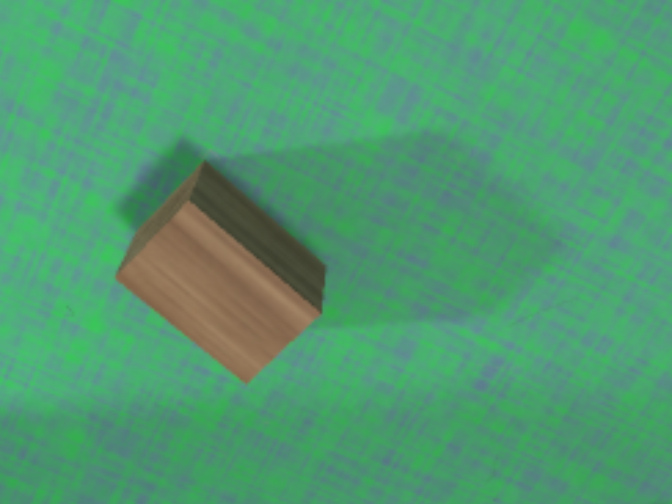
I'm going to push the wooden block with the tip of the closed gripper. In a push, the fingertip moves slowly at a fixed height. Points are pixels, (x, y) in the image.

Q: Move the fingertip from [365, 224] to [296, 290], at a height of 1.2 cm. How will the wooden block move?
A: It slides, and turns clockwise by about 25° (seen from above).
